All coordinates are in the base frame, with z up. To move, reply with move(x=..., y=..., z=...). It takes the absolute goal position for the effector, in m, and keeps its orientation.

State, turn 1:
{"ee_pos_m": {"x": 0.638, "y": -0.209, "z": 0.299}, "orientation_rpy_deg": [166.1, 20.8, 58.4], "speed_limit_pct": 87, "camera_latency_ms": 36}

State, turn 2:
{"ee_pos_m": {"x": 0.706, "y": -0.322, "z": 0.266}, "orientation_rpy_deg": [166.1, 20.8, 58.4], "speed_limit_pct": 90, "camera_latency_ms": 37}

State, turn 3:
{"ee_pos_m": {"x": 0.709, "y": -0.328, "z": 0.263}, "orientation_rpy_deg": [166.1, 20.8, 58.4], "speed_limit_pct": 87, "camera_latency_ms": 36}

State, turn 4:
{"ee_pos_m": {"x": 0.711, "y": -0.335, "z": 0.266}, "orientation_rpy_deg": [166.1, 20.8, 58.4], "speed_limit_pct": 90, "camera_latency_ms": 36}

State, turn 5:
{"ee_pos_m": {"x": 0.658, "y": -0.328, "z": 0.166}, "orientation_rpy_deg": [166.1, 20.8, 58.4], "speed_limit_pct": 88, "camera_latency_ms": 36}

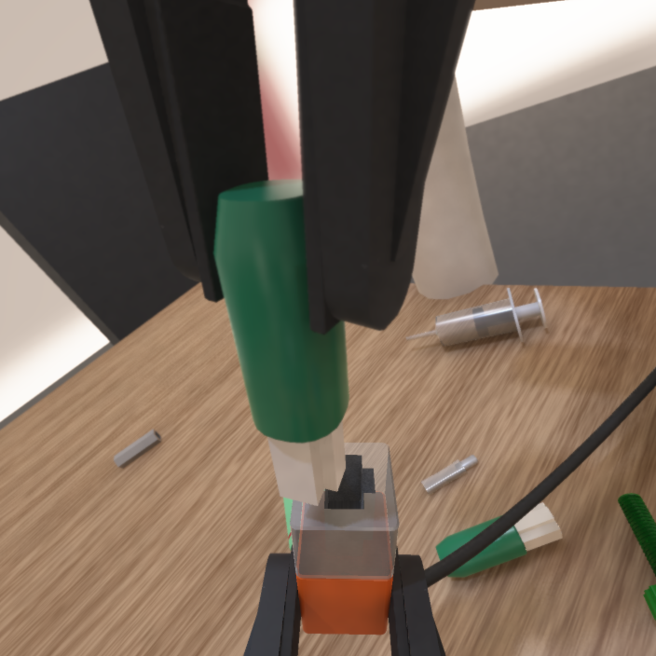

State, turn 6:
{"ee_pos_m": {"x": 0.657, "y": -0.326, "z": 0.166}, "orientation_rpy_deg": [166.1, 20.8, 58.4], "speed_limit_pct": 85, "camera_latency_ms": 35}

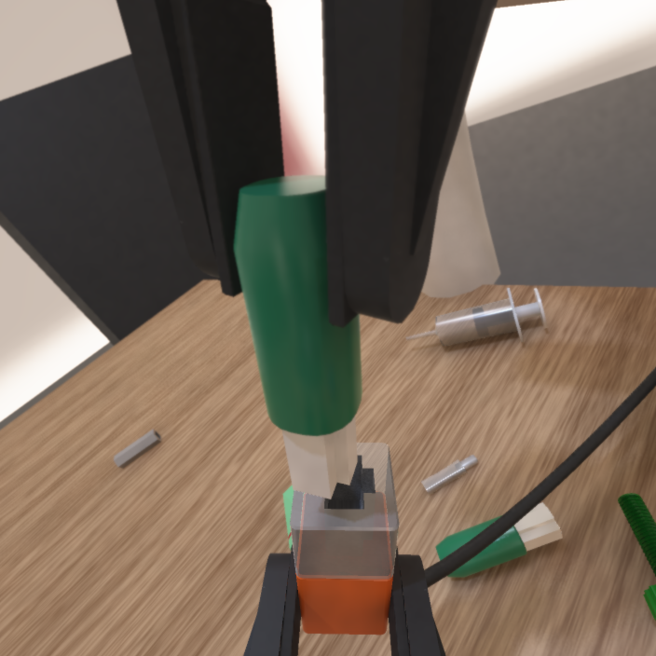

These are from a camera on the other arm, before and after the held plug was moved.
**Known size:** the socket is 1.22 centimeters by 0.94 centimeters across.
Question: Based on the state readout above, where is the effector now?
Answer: {"x": 0.657, "y": -0.326, "z": 0.166}
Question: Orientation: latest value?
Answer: [166.1, 20.8, 58.4]
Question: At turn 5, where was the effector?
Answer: {"x": 0.658, "y": -0.328, "z": 0.166}
